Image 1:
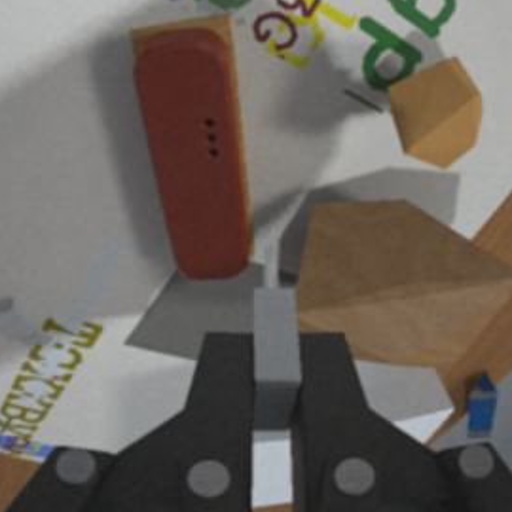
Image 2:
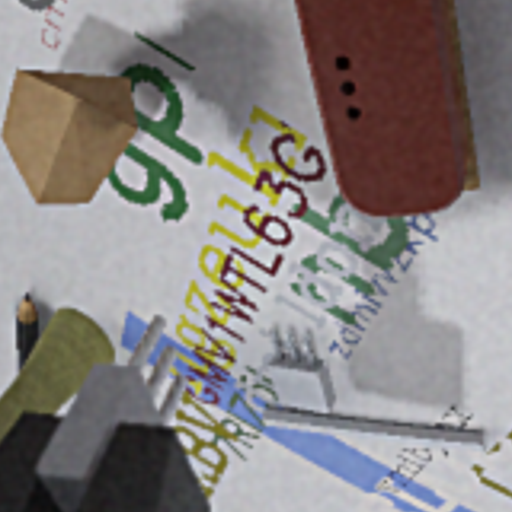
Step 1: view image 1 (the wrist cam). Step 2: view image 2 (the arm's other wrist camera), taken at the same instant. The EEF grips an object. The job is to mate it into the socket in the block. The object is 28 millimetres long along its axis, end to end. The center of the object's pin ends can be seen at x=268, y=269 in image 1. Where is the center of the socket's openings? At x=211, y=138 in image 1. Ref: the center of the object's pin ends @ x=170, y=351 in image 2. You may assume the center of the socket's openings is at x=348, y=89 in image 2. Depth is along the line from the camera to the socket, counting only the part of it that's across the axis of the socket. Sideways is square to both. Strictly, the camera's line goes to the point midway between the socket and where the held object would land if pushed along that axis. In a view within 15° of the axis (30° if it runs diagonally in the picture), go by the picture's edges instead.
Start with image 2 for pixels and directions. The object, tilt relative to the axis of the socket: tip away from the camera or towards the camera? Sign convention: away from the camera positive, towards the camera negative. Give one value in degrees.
0.0
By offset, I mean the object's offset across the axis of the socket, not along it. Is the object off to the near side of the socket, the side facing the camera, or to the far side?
far
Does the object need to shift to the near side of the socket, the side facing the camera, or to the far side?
near
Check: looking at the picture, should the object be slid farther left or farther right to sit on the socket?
Farther right
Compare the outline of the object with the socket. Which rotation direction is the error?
Clockwise
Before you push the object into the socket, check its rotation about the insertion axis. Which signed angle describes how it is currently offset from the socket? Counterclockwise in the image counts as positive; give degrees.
-5.8°
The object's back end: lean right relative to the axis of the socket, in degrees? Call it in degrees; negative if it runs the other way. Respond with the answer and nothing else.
0.0
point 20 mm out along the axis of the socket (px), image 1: x=207, y=180
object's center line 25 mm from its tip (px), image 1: x=272, y=392
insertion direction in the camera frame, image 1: [0.07, -0.54, 0.84]
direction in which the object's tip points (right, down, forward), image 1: [0.07, -0.54, 0.84]
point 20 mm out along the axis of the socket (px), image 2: x=323, y=135
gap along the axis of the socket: 60.8 mm
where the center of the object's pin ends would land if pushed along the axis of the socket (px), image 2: x=287, y=142
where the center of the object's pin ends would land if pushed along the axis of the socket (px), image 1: x=259, y=106
